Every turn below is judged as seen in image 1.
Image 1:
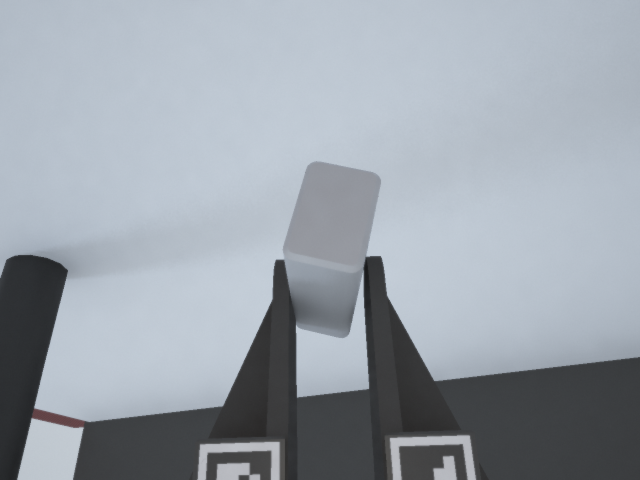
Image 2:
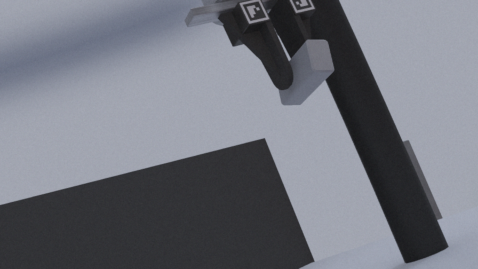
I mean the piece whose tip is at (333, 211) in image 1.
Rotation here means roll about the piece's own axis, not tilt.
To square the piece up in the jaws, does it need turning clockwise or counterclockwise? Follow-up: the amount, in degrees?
counterclockwise, 15°
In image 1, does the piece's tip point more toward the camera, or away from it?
toward
